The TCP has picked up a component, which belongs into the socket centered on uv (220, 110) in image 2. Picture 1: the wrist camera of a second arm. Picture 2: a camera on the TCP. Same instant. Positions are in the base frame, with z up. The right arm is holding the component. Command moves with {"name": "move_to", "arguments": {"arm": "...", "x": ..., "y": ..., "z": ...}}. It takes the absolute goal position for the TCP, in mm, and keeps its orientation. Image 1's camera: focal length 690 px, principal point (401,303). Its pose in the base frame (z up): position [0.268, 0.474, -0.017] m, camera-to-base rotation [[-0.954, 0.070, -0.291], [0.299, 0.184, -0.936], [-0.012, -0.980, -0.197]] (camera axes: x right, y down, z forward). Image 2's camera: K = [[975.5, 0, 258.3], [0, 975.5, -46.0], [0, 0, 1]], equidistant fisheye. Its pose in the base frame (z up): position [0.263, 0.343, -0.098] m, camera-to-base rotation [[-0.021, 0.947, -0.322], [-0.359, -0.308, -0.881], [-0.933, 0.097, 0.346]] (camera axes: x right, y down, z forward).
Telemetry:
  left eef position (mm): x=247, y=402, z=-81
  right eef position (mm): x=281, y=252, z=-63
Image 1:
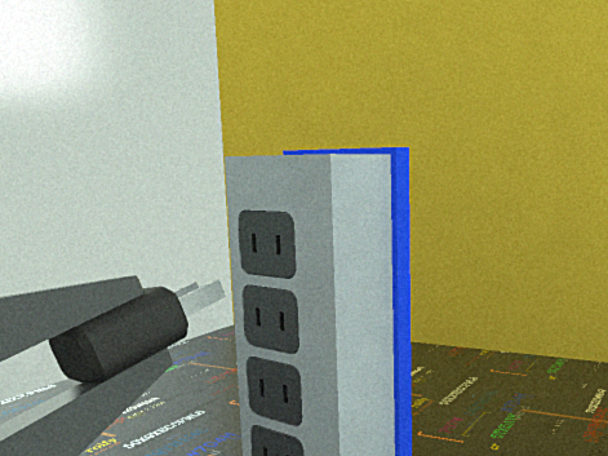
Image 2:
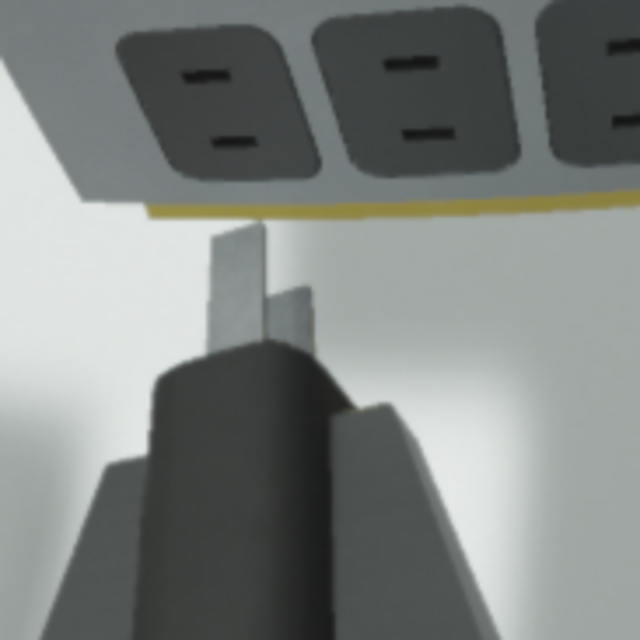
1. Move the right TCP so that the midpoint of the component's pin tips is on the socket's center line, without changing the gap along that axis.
{"name": "move_to", "arguments": {"arm": "right", "x": 281, "y": 252, "z": -50}}
